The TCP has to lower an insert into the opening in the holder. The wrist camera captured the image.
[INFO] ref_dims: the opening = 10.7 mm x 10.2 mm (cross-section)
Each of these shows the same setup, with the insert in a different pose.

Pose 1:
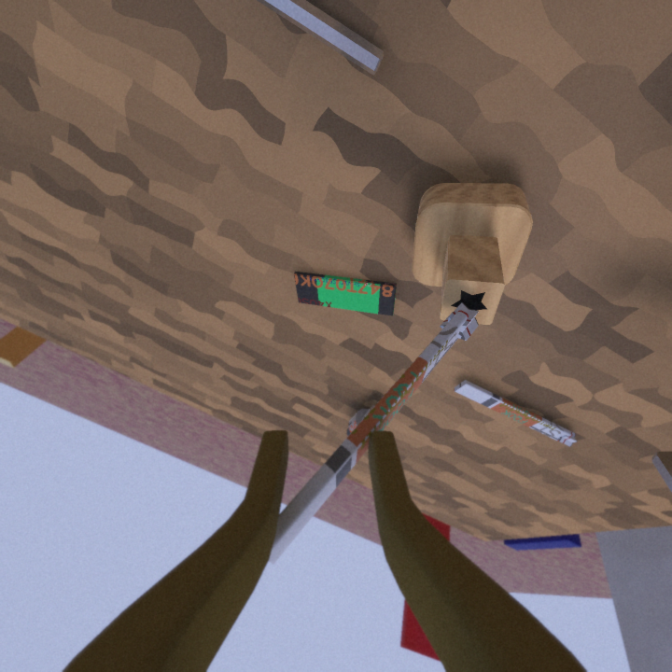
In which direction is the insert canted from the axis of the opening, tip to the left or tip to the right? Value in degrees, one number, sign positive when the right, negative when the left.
26
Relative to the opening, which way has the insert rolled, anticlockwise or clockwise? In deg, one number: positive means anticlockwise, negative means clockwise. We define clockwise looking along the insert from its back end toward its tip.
-6
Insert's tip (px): (467, 314)
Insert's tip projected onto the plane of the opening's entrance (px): (466, 306)

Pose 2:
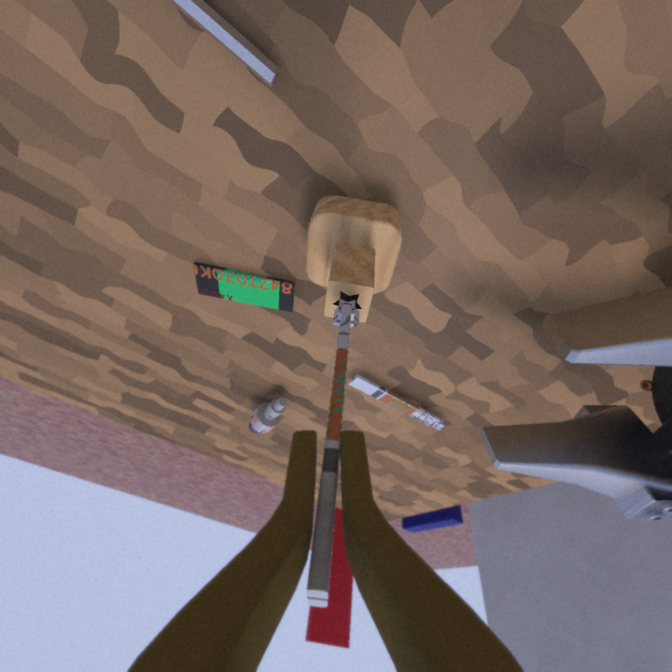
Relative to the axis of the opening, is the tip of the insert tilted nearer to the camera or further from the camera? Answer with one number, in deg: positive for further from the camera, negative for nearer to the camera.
5
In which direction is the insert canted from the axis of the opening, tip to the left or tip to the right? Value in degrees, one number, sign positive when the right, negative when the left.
-1
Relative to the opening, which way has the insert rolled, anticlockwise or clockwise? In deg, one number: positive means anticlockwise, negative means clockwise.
5
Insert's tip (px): (347, 307)
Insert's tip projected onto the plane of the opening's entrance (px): (347, 301)

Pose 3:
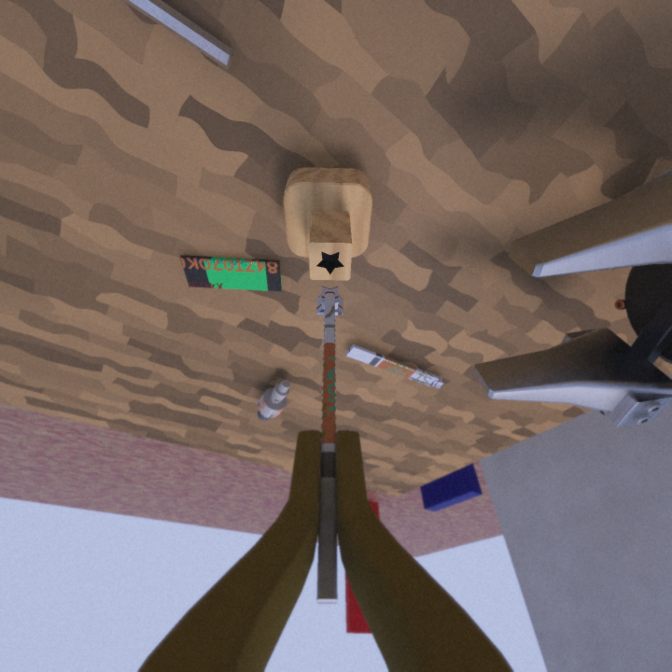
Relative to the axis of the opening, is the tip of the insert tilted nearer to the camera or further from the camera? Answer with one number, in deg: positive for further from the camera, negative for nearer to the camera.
0
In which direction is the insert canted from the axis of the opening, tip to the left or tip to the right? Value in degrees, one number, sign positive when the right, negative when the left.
0
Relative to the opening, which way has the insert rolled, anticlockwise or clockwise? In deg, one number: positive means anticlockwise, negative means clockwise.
0
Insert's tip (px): (329, 294)
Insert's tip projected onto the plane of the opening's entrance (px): (330, 262)

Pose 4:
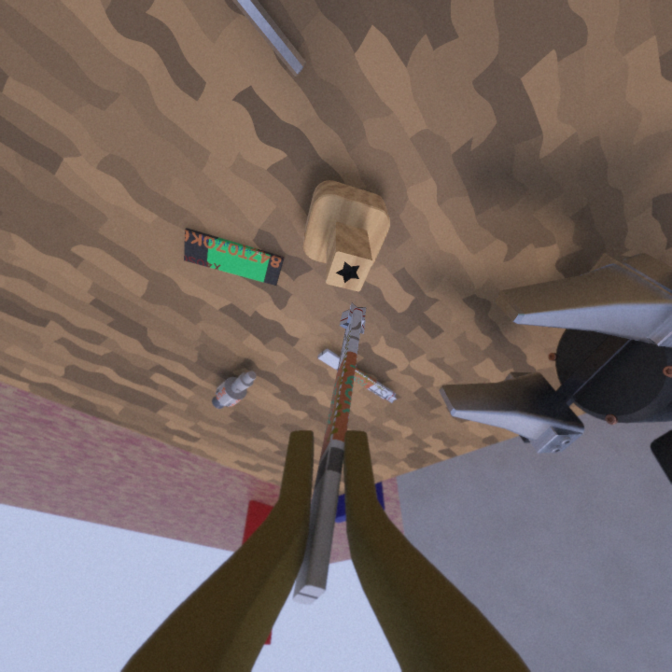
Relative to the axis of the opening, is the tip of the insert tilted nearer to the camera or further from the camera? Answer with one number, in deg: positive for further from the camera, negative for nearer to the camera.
8
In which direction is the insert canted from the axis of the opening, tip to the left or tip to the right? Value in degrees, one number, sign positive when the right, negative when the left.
8
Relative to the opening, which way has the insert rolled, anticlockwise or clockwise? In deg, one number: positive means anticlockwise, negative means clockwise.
0
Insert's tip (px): (355, 312)
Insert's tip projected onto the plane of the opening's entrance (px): (351, 267)

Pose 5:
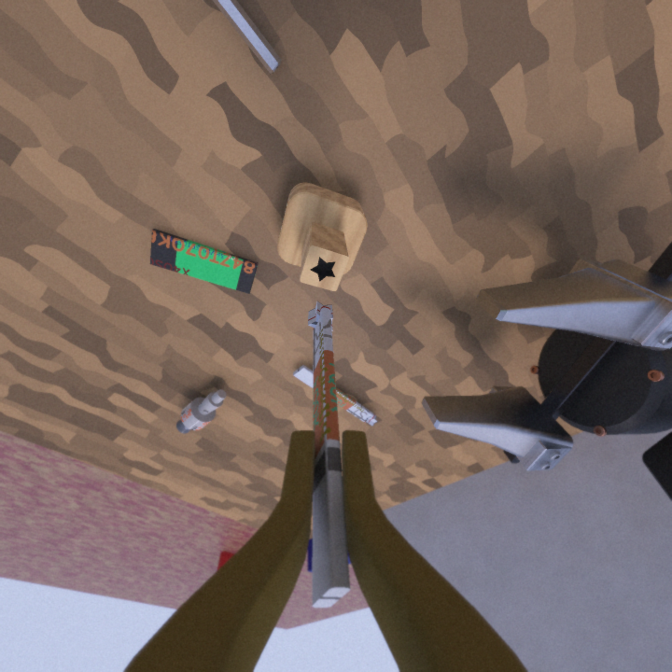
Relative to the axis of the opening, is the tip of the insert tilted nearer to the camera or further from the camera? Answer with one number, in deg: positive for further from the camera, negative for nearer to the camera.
0
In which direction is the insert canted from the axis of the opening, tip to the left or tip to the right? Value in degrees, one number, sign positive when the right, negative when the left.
0
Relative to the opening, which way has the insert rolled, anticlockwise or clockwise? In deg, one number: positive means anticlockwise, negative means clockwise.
0
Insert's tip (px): (321, 310)
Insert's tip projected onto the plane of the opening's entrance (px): (320, 279)

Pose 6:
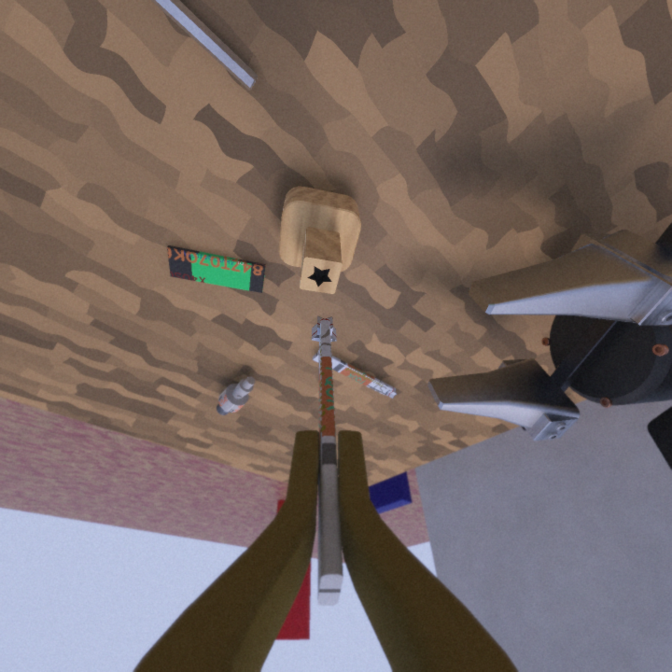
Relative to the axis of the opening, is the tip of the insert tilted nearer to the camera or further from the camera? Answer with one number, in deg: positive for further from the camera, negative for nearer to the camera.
13
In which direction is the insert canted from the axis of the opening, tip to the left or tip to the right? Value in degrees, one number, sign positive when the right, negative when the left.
0
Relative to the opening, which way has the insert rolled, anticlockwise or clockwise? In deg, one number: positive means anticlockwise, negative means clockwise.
6
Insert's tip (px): (324, 324)
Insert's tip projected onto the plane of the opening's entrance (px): (323, 276)

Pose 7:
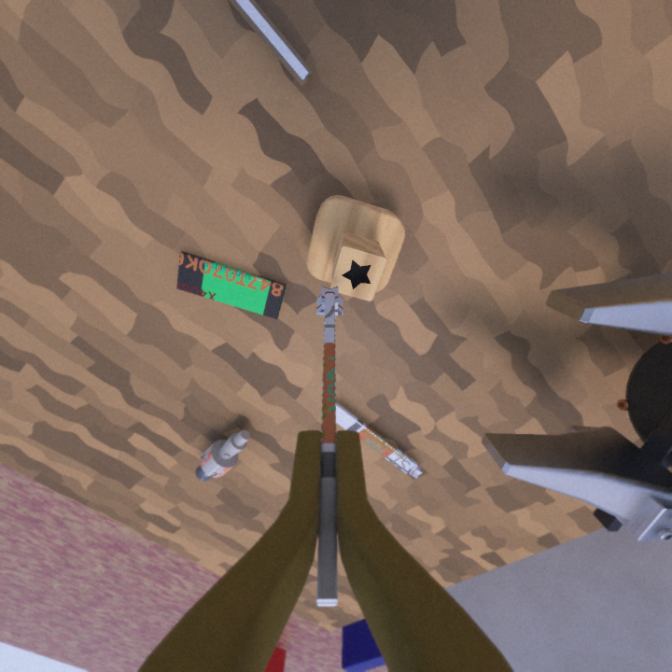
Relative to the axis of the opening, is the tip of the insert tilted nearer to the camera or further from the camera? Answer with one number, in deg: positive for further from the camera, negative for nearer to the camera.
-17
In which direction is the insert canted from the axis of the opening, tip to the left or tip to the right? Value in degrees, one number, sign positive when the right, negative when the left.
-2
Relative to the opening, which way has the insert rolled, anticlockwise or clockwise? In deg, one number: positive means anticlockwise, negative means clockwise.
14
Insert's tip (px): (329, 294)
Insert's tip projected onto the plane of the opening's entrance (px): (330, 287)
